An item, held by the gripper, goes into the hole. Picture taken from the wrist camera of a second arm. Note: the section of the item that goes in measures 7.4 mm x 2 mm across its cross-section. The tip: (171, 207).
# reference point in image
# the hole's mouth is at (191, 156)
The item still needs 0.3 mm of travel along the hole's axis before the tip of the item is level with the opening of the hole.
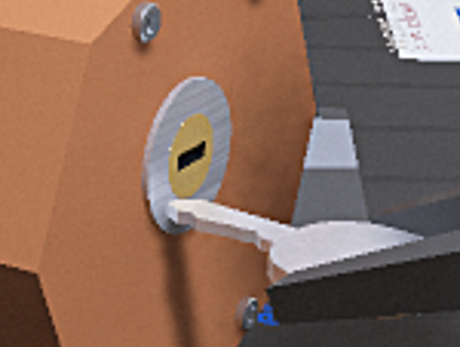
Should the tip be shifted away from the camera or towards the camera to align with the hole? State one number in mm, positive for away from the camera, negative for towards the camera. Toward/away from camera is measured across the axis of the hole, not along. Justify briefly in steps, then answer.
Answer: Tip at (171, 207), hole at (191, 156)
Gap along the axis ≈ 0.3 mm
Pushed straight in, it lands at (170, 207)
Its miss has a component of 8.6 px towards the camera
Scale that way ≈ 3.16 px/mm
Offset = 8.6 / 3.16 = 2.7 mm
Final answer: 2.7

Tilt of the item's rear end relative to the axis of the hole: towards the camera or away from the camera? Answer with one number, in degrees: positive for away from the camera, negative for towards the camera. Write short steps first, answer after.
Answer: If it were straight, the item would be seen about 61° from end-on
It's seen about 58° from end-on
Its rear end leans 61 - 58 = 3° towards the camera, so its tip points away from the camera
Final answer: -3

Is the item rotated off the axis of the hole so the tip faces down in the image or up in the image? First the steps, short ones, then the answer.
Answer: Tip at (171, 207)
20 mm back along its center line: (282, 241)
If it were straight, that would be at (287, 234)
The difference has a component of 8.0 px down in the image
At about 6.88 px/mm, that's 8.0 / 6.88 = 1.2 mm
Its rear end leans asin(1.2 / 20) = 3° that way, so its tip points up in the image
Final answer: up

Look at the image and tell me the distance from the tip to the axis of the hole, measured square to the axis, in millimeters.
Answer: 8.7 mm
